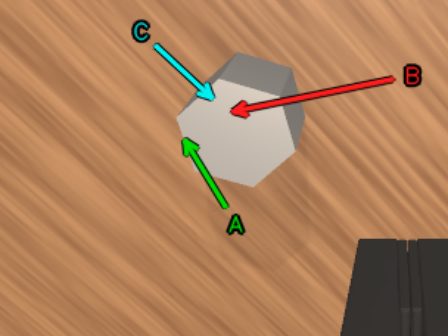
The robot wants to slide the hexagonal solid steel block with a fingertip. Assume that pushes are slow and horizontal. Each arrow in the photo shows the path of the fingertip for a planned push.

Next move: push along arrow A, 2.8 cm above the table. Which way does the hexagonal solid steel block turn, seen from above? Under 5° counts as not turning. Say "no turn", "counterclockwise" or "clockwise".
clockwise
